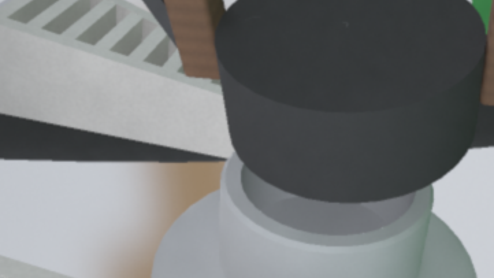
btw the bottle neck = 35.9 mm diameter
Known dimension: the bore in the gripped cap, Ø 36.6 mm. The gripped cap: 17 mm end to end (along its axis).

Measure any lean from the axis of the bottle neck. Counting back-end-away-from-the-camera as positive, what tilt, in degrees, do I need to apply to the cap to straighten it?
8.5 degrees
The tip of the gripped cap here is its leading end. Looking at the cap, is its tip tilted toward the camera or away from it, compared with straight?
away
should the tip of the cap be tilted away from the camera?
no
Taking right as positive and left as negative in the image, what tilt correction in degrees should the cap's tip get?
-6.6°
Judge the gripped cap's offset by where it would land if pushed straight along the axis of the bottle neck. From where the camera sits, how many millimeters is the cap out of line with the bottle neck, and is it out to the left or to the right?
2.7 mm, to the right
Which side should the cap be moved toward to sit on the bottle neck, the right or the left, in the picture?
left
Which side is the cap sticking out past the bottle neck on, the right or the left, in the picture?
right
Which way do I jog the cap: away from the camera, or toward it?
toward
